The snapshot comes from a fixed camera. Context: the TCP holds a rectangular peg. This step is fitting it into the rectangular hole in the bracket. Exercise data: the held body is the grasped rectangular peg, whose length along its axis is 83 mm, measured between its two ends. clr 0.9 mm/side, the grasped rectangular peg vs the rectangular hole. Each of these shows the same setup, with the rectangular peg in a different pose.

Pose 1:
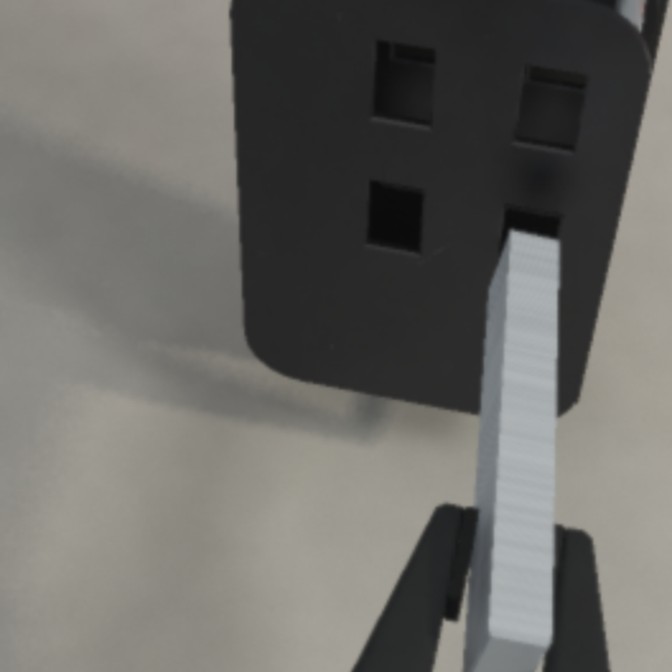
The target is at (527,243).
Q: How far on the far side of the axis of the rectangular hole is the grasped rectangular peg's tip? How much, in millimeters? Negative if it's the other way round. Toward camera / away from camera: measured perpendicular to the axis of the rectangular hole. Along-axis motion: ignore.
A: -6

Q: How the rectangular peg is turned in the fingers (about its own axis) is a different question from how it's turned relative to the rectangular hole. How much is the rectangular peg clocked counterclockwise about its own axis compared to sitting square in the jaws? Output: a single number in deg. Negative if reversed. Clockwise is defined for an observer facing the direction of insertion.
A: -9

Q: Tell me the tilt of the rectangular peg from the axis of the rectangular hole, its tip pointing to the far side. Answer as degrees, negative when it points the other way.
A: +1

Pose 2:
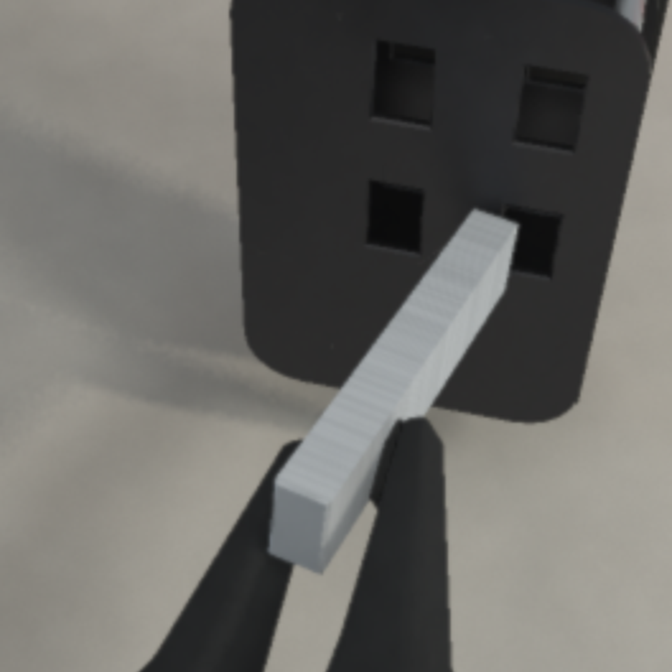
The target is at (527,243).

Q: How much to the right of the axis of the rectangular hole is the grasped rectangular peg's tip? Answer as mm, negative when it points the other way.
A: -7

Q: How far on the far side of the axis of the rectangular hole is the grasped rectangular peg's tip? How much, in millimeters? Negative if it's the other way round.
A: +1

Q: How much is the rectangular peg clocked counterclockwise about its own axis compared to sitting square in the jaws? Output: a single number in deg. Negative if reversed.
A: -33

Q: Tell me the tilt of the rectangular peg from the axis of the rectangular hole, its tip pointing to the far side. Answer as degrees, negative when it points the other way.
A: +10

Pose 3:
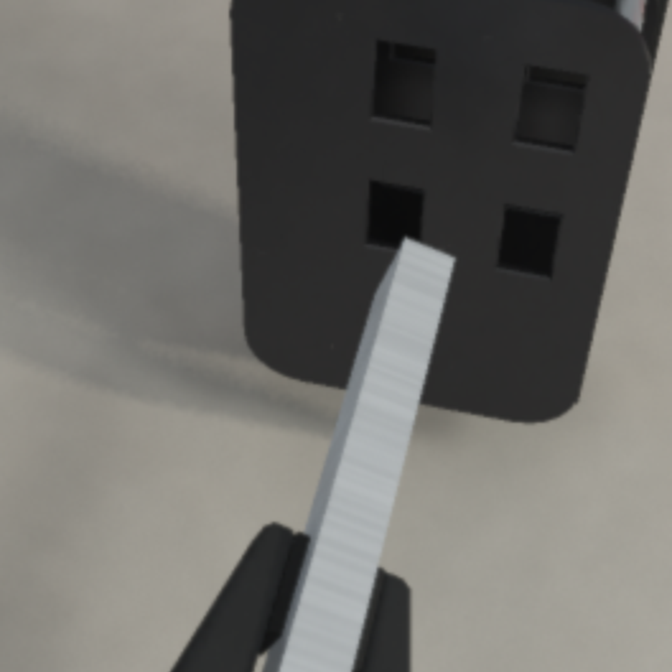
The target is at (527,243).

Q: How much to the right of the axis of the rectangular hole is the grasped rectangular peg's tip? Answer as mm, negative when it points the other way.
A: -19

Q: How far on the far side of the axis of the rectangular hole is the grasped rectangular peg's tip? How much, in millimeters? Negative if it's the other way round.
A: -15

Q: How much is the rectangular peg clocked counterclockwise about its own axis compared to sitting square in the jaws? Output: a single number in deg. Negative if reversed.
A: +6

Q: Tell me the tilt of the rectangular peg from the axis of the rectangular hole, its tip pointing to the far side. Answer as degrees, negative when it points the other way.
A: 0

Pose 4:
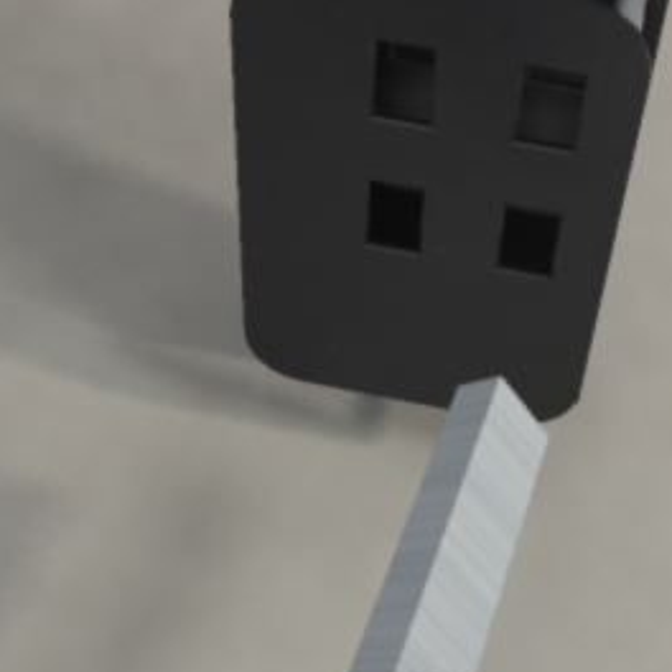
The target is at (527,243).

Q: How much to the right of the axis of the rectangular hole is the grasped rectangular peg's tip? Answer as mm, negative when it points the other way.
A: +2

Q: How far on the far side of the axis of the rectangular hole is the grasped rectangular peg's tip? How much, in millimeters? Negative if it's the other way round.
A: +1

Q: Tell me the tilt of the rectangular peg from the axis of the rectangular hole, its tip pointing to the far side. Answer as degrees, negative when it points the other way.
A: 0

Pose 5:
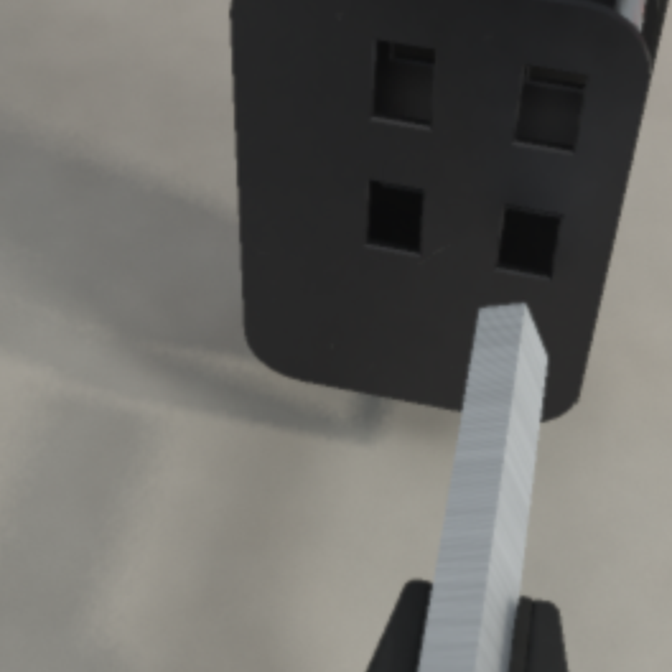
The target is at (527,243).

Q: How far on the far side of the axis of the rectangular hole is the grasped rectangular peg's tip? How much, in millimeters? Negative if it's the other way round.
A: +11

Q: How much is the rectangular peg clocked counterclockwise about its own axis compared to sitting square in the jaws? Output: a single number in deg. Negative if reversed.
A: +22

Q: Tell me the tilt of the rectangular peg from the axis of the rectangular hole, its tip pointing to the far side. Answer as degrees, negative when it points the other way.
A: -1

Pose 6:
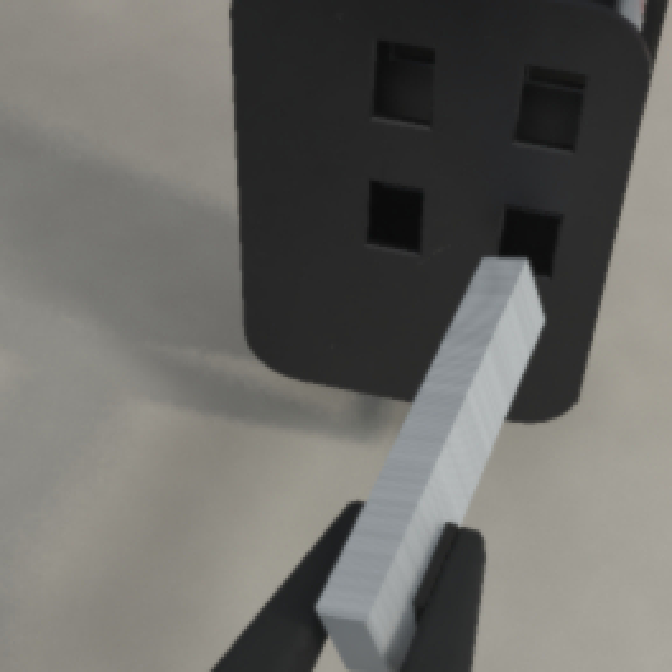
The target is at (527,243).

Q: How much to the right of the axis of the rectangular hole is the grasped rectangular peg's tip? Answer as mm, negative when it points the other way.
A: -1

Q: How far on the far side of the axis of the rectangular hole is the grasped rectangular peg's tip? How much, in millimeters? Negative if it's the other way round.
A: +6

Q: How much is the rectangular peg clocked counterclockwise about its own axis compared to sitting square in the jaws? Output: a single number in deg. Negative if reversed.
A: +11

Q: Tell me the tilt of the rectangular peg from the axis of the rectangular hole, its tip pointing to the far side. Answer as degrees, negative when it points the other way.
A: 0

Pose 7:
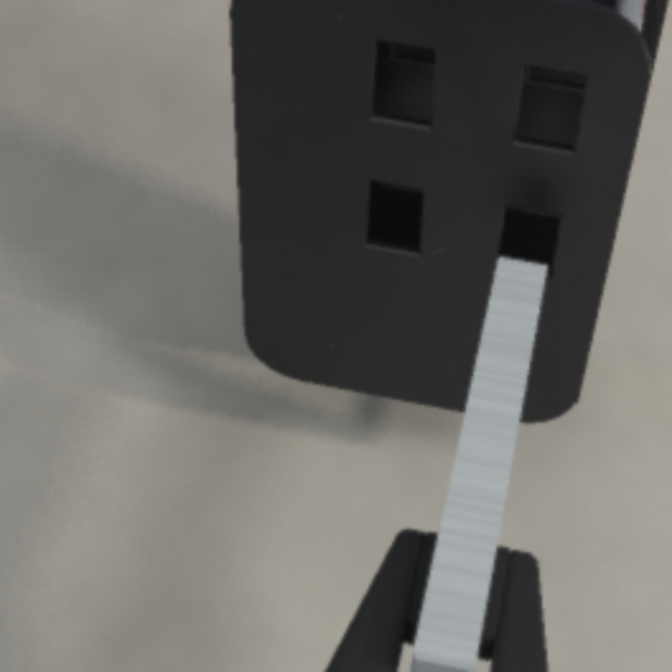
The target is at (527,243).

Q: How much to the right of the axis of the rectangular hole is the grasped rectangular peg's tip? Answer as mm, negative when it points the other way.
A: 0

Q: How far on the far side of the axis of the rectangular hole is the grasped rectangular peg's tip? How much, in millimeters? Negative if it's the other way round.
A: 0

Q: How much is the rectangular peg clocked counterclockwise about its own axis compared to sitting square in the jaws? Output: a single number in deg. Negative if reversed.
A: 0

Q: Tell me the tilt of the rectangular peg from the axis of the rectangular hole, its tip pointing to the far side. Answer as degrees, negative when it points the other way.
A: 0

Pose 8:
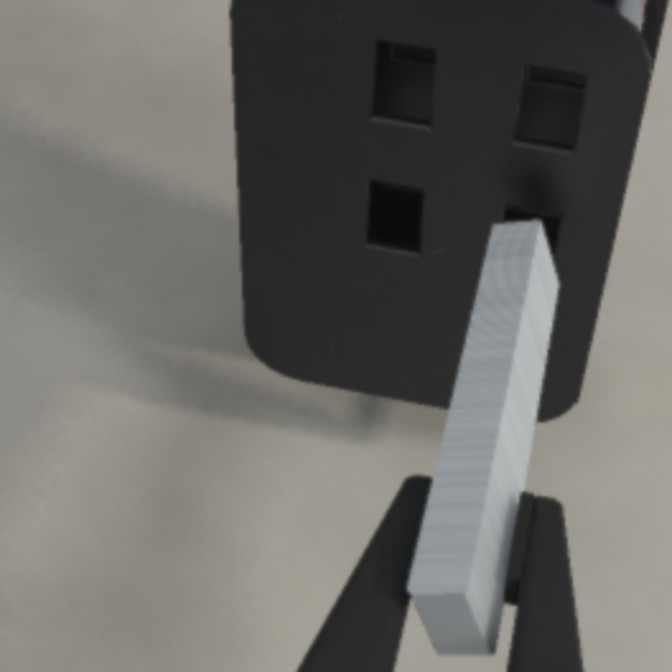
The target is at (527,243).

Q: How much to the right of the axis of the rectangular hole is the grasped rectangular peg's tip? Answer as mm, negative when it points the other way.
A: 0

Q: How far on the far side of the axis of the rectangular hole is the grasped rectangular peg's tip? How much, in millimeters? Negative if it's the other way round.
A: -5

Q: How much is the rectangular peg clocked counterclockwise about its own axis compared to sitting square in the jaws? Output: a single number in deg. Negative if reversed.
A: +18

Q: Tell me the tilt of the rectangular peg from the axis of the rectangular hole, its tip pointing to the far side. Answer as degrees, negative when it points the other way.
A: +4
